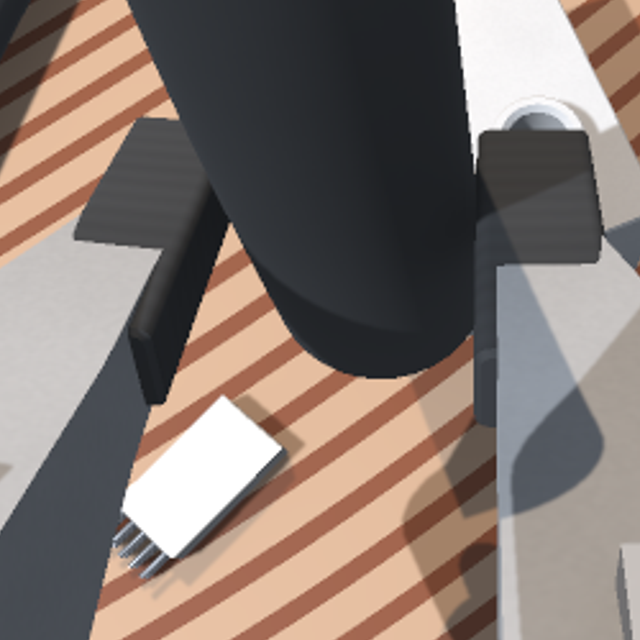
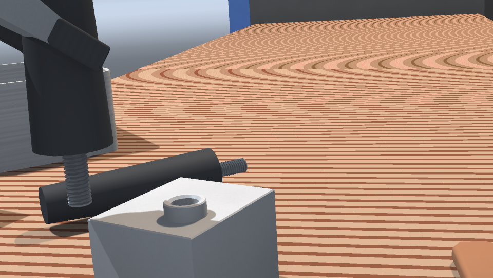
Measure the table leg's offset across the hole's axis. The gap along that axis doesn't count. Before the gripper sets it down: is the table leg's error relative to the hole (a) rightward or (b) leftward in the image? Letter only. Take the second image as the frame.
b
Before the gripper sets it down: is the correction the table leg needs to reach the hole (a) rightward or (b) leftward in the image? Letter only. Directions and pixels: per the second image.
a
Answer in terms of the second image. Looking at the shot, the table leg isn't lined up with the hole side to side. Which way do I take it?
Right
